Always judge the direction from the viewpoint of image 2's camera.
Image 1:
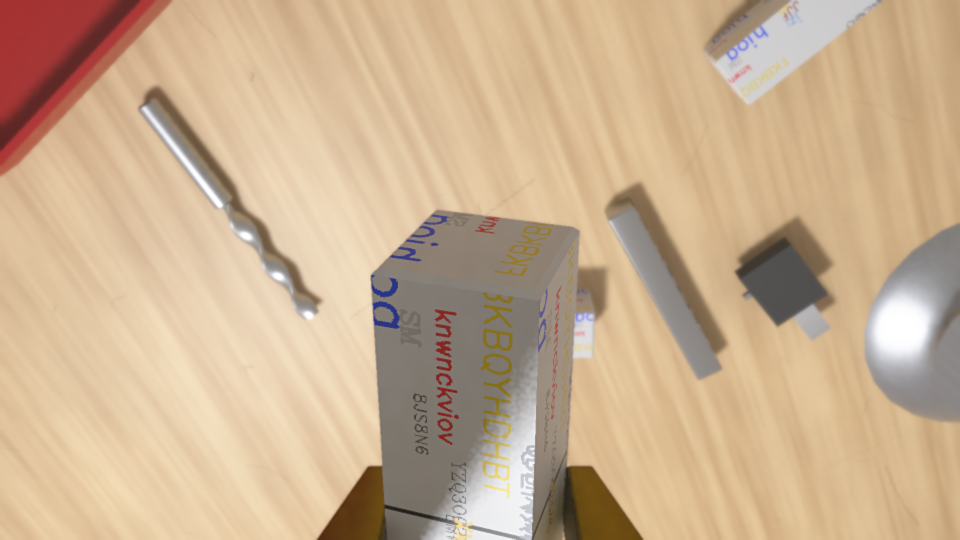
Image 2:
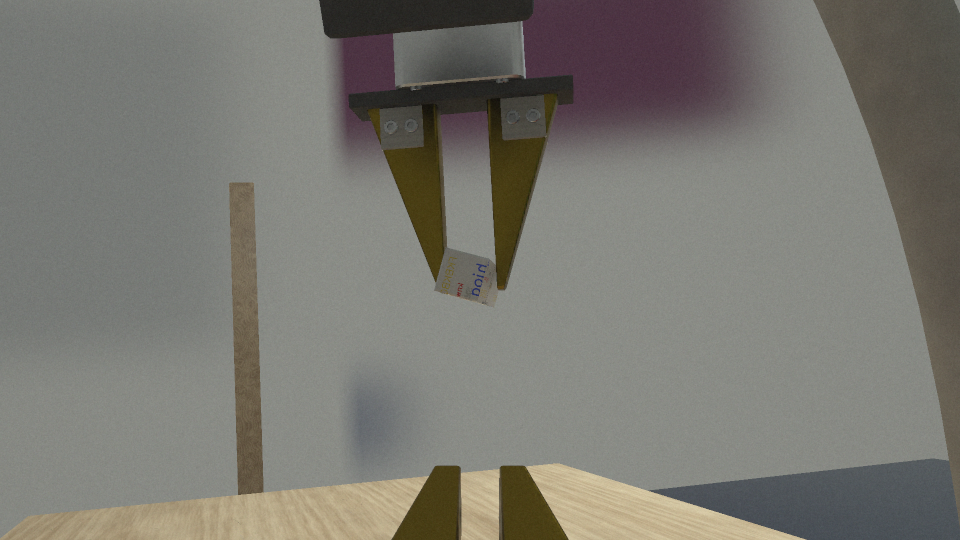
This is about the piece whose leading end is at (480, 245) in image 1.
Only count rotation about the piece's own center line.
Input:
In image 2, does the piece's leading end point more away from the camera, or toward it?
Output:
toward
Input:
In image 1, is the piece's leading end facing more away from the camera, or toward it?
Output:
toward
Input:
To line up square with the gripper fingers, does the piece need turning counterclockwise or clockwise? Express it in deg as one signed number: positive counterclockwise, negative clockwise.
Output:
18
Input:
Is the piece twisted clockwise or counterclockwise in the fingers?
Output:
clockwise
